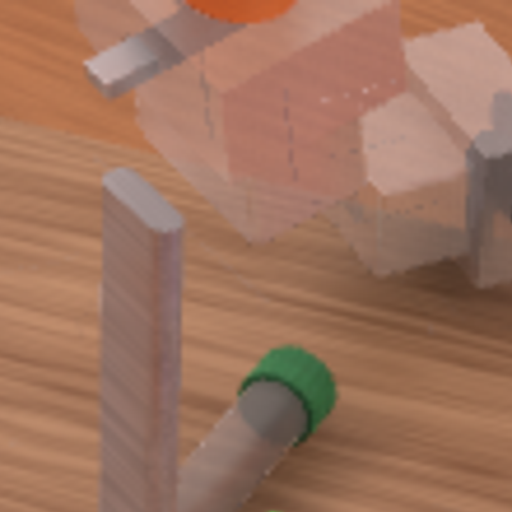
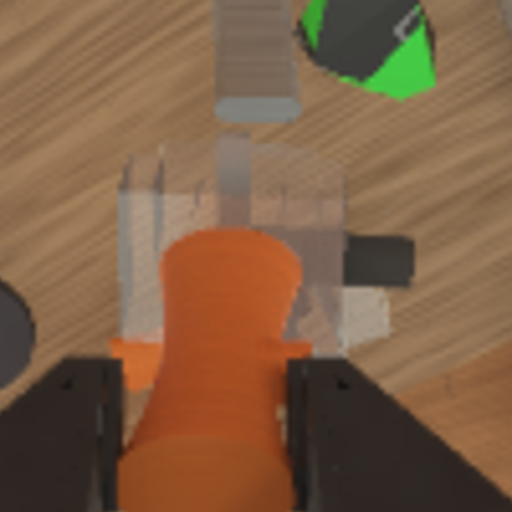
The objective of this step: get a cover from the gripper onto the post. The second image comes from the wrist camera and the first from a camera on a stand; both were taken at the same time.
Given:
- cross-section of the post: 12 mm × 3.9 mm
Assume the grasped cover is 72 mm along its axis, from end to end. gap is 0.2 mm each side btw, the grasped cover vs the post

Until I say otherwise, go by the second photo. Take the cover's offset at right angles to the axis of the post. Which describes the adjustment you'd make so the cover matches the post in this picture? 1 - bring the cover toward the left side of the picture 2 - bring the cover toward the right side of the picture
2
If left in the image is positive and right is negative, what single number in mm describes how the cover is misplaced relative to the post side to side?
+3 mm
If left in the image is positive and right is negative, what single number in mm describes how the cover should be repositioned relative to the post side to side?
-3 mm
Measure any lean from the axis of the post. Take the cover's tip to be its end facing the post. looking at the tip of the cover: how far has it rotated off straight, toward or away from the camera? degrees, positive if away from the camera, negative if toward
+10.8°
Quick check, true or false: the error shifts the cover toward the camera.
False
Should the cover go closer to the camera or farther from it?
Closer
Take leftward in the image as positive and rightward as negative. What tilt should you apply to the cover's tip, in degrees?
3.6°
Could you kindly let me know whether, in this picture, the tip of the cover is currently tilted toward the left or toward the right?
The tip is tilted toward the right.
